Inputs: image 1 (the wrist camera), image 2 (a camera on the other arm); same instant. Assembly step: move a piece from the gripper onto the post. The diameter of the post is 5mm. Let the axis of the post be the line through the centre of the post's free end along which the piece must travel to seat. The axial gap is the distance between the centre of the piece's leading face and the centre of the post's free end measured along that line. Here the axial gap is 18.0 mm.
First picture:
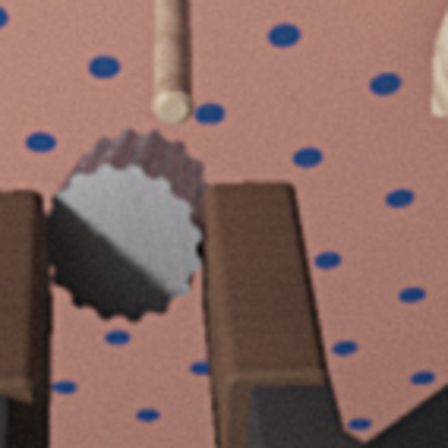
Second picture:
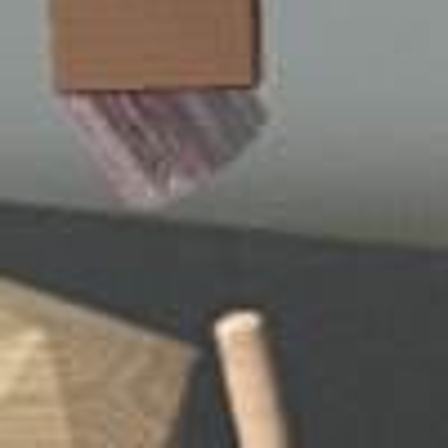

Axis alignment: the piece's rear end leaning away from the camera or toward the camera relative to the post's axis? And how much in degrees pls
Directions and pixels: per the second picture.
Toward, 5.9°

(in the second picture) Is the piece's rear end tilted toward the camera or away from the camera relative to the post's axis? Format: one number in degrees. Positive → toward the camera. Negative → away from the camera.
5.9

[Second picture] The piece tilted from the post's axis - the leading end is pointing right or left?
Right

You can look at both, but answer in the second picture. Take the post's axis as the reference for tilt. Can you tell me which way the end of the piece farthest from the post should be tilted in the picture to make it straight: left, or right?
Right

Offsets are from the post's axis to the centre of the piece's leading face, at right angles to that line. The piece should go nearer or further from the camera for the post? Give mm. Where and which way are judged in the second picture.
Further, 4 mm.

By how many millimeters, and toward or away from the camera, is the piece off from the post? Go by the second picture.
4 mm toward the camera.
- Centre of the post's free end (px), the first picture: (173, 110)
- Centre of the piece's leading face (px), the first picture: (141, 199)
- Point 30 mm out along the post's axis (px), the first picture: (172, 273)
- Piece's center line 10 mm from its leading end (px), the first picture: (127, 229)
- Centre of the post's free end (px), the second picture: (237, 318)
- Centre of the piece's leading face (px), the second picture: (198, 158)
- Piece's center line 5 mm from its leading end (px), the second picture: (171, 118)
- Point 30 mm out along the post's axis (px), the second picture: (174, 35)
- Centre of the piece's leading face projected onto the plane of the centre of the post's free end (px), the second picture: (237, 327)
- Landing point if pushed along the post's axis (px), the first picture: (144, 110)
